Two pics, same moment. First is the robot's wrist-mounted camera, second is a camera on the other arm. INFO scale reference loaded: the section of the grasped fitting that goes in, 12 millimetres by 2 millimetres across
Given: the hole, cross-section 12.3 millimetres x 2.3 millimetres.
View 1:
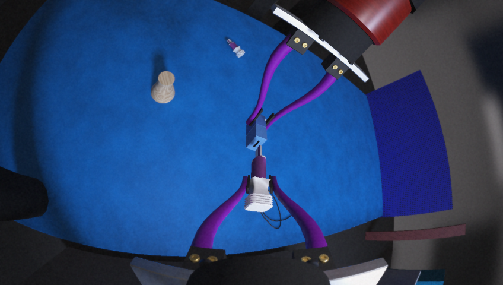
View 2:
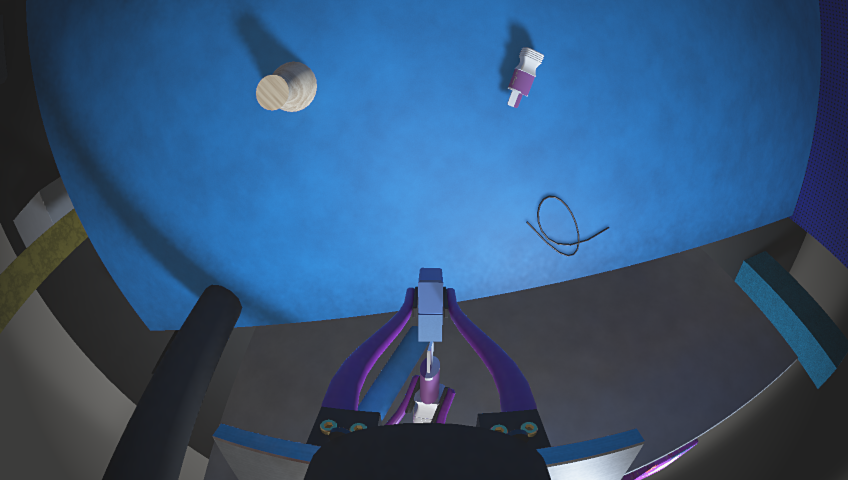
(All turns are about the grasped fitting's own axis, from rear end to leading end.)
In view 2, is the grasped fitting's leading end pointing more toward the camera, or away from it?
Toward
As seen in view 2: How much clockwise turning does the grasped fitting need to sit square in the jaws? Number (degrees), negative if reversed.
23
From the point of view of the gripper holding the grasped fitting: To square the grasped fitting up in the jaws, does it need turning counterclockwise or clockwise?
Counterclockwise
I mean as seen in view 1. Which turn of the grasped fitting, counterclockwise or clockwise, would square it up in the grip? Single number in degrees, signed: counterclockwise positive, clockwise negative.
23
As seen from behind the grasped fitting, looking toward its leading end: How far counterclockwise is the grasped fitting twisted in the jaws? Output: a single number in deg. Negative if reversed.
-23
